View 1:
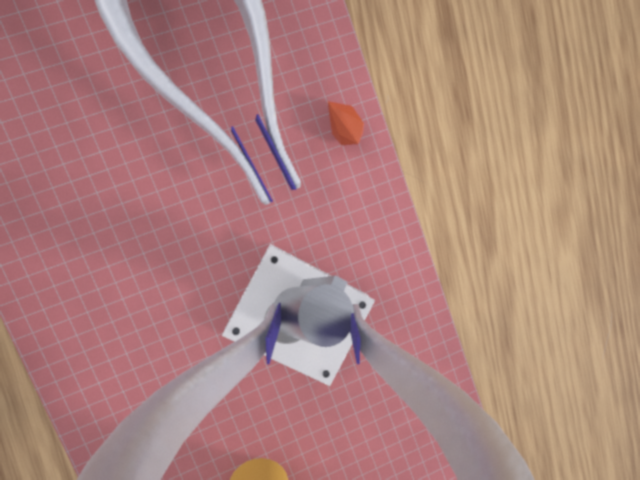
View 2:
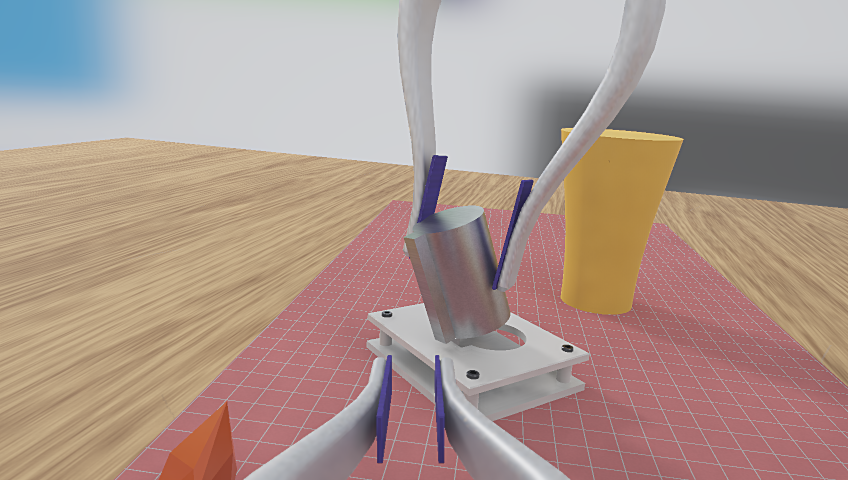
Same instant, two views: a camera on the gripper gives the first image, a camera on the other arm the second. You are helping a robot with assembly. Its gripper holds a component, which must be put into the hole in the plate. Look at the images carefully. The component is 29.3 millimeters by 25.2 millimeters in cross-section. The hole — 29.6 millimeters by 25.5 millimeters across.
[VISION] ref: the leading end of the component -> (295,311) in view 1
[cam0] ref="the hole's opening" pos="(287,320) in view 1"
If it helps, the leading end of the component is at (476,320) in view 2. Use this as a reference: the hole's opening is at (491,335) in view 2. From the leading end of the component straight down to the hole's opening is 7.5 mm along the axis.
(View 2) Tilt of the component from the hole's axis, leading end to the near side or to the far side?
Far side

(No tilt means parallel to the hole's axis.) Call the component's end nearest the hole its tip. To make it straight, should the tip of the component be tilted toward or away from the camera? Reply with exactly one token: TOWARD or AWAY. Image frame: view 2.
TOWARD

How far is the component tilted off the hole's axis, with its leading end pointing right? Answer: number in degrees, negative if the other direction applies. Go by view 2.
+19

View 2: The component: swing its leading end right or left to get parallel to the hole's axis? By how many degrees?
19 degrees left

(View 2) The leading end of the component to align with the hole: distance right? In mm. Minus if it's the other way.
+6

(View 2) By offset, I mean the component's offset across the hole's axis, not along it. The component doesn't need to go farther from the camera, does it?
Yes, it does.

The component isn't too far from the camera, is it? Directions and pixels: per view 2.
No, it isn't.
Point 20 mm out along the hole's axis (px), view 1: (289,333)
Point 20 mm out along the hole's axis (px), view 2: (497,284)
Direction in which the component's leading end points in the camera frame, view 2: [0.27, 0.91, 0.30]
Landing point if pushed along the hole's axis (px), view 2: (474,339)
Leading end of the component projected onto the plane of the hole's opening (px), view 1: (295,307)
